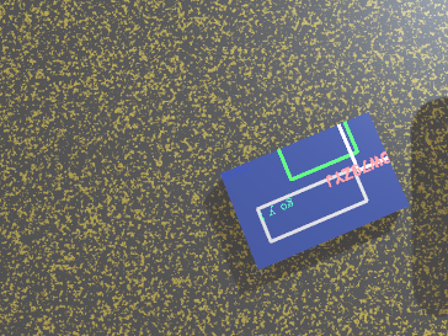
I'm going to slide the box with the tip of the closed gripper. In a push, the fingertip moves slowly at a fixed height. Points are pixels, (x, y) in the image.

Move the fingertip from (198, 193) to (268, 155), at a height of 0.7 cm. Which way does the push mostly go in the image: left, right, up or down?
right

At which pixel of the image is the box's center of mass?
(314, 190)

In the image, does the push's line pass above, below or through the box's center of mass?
Above it

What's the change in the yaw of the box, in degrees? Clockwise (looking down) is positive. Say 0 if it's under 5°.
29
